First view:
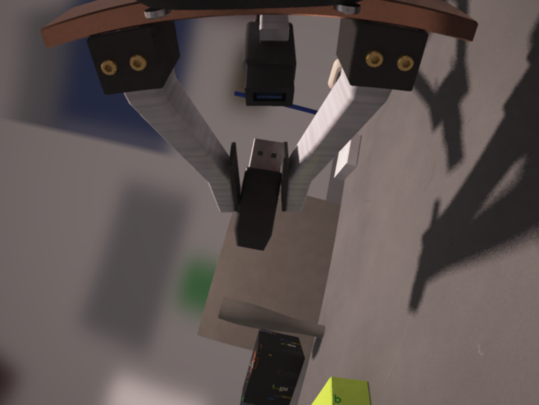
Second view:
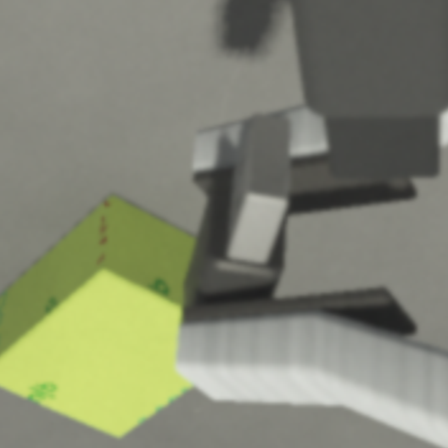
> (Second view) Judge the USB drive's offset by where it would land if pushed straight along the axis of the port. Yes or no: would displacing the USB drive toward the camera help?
Yes

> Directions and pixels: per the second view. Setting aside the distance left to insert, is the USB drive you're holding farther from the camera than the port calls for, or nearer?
Farther

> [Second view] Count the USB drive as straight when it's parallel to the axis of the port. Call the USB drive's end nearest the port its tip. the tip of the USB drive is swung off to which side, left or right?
right

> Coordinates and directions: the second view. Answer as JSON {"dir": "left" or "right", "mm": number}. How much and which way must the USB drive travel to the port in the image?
{"dir": "right", "mm": 13}

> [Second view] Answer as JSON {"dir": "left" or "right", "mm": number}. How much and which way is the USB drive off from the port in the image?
{"dir": "left", "mm": 13}

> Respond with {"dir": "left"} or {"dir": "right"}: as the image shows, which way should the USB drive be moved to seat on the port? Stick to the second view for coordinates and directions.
{"dir": "right"}

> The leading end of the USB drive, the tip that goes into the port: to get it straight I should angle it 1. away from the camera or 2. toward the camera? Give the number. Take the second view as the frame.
2
